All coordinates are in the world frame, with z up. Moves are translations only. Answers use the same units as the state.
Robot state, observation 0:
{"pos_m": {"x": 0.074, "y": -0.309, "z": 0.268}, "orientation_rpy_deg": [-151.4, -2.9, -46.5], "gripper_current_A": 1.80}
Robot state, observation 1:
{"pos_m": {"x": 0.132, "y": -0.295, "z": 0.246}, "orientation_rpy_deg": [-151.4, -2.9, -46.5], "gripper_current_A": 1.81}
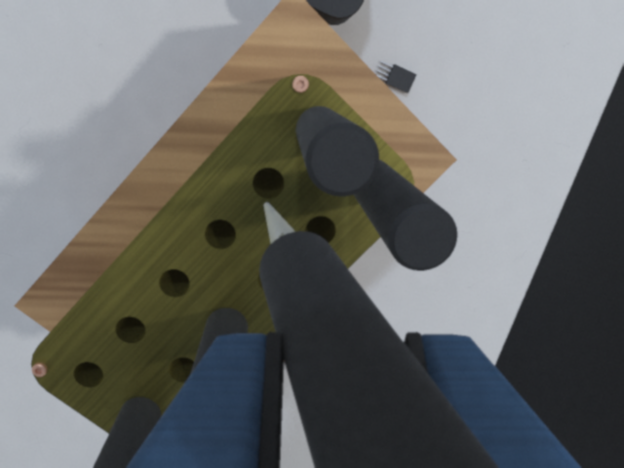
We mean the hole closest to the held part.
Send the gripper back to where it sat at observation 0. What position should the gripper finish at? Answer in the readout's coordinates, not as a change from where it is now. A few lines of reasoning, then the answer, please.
Now at {"x": 0.132, "y": -0.295, "z": 0.246}
Move by {"x": -0.058, "y": -0.014, "z": 0.022}
x: 0.132 - 0.058 = 0.074
y: -0.295 - 0.014 = -0.309
z: 0.246 + 0.022 = 0.268
Answer: {"x": 0.074, "y": -0.309, "z": 0.268}
